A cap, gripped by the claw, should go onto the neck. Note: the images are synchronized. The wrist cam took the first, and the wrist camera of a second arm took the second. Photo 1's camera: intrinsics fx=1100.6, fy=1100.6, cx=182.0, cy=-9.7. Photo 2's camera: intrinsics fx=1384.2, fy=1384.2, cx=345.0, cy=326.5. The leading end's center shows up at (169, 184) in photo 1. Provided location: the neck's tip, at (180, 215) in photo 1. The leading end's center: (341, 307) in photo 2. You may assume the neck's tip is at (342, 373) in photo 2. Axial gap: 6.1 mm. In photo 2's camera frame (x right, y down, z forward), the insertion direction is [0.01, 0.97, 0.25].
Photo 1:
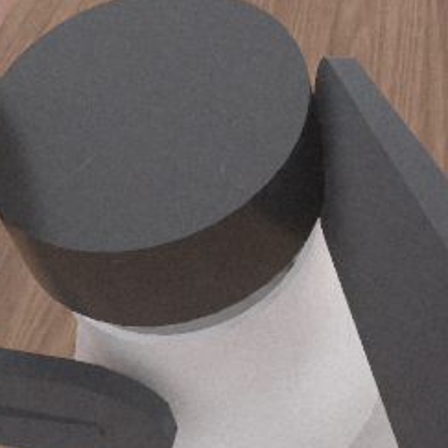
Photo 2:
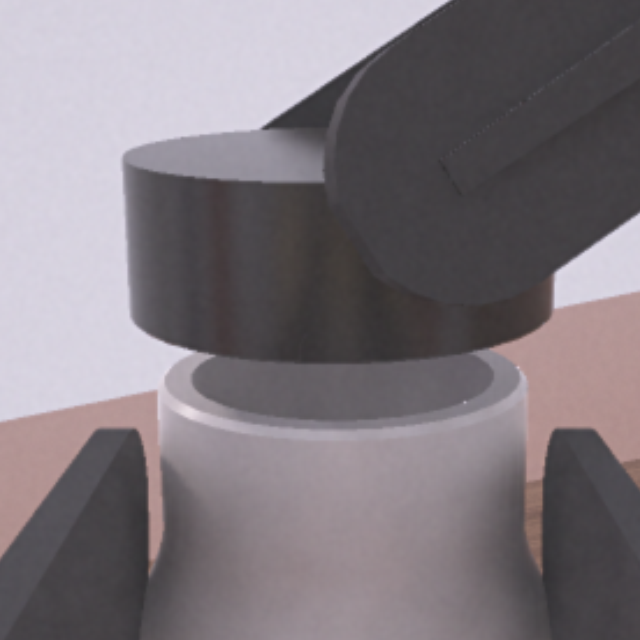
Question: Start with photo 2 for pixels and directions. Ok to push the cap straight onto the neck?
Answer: Yes. It's lined up and straight, so slide it straight on.
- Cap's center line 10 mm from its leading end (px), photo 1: (148, 129)
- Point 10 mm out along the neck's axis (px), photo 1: (160, 163)
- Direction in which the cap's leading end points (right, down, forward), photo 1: [0.23, 0.73, 0.65]
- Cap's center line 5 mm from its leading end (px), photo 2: (341, 252)
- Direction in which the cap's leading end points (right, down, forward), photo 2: [0.01, 0.97, 0.25]
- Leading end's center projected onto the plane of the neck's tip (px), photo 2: (342, 372)
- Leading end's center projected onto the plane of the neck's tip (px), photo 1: (181, 215)
